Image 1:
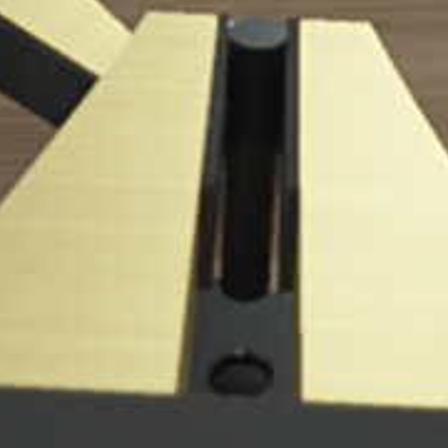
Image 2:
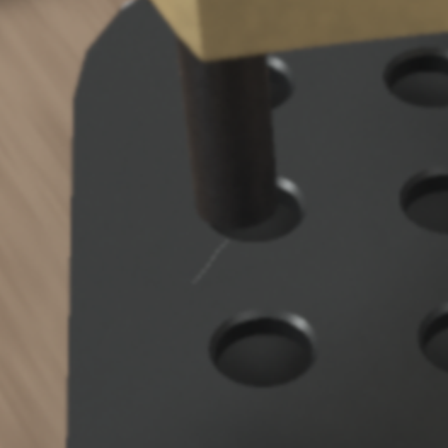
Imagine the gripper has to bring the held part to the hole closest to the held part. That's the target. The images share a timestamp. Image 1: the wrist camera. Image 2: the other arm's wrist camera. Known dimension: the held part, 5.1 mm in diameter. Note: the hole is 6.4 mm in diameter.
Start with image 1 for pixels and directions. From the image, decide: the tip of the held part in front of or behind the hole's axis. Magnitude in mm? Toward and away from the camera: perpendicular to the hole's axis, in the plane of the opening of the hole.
Behind, 0.8 mm

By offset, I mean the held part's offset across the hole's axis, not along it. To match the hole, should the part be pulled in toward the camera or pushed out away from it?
Pulled in

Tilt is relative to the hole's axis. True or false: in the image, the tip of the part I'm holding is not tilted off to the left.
False

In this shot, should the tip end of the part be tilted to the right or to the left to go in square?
It should be tilted to the right.
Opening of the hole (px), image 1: (239, 374)
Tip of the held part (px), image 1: (244, 285)
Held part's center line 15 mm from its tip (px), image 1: (251, 165)
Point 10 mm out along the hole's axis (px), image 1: (234, 304)
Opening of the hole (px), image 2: (263, 347)
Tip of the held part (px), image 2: (237, 203)
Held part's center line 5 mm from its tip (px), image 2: (230, 135)
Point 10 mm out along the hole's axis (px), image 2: (258, 232)
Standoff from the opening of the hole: 11.8 mm
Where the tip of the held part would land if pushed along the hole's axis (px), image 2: (244, 341)
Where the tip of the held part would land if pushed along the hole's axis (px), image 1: (250, 367)

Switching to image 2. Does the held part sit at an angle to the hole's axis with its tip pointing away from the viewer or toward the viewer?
Toward

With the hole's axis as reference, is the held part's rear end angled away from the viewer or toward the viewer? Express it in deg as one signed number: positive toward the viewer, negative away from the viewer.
-4

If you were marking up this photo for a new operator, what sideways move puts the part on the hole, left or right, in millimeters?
Right, 1.2 mm

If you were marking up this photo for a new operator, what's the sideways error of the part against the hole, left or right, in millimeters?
Left, 1.2 mm
